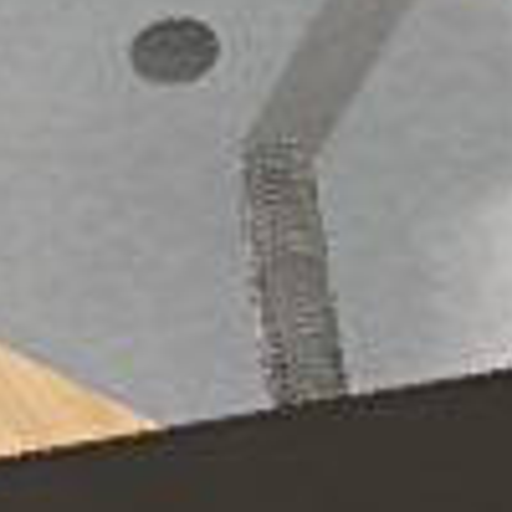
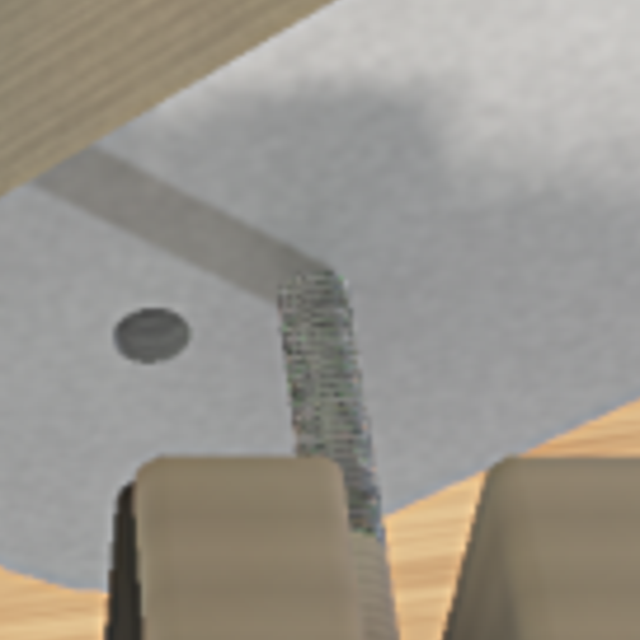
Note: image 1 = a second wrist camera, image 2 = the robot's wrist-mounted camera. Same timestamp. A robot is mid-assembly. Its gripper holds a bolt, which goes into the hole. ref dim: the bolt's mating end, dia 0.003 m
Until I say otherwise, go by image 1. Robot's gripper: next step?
Shift the bolt 3.0 mm left and 6.2 mm toward the camera. Then guide it straight in.
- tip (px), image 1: (272, 164)
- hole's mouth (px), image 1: (174, 51)
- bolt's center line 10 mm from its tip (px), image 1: (302, 363)
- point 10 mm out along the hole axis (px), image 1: (198, 253)
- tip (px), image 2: (313, 294)
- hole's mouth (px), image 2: (151, 336)
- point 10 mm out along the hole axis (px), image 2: (165, 518)
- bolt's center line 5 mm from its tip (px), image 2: (325, 382)
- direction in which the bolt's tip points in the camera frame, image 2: [0.01, -0.77, 0.64]
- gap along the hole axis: 0.2 mm
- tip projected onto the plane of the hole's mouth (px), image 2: (313, 291)
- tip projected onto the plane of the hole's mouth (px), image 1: (272, 161)
